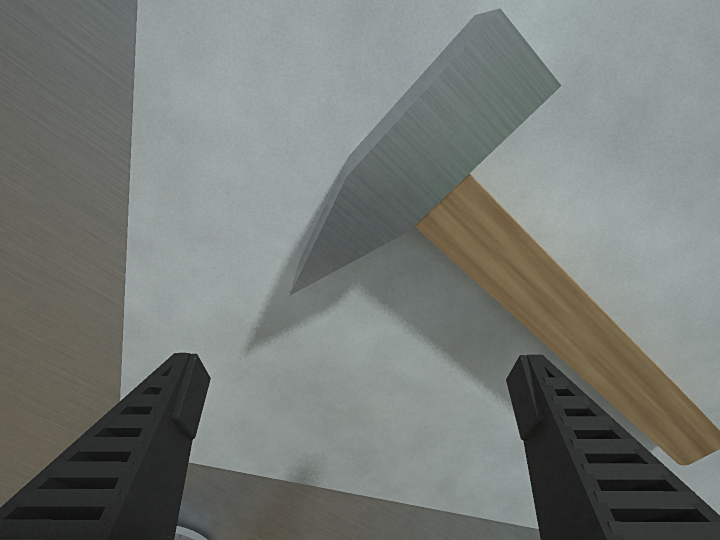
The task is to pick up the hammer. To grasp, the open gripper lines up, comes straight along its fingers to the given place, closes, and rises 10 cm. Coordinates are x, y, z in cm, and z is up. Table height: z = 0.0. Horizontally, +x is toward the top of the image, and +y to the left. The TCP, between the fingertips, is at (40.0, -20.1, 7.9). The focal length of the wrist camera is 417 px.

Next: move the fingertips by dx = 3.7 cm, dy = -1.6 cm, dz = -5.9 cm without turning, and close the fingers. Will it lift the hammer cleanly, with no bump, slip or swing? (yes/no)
no
